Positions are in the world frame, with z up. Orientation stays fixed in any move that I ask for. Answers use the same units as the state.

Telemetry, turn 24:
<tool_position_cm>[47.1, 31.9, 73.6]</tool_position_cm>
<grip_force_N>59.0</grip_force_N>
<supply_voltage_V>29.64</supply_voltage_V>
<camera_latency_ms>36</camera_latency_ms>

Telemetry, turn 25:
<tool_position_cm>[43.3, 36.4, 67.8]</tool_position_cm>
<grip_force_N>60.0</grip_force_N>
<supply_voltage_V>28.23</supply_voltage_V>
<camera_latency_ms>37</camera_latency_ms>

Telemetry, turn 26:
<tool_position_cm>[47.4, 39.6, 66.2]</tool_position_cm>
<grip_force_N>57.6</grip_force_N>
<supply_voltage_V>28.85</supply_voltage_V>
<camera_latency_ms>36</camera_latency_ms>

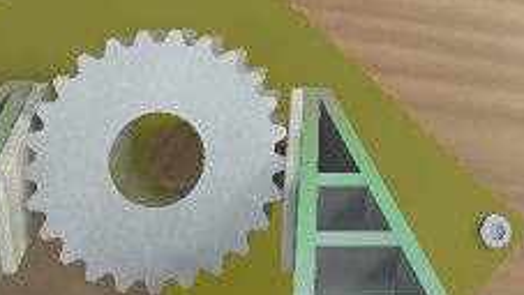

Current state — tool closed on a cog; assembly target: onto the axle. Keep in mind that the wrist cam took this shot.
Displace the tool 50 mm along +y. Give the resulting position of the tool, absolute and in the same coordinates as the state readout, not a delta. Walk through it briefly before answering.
Now at [47.4, 39.6, 66.2]
Move by [0.0, 5.0, 0.0]
x: 47.4 + 0.0 = 47.4
y: 39.6 + 5.0 = 44.6
z: 66.2 + 0.0 = 66.2
Final answer: [47.4, 44.6, 66.2]
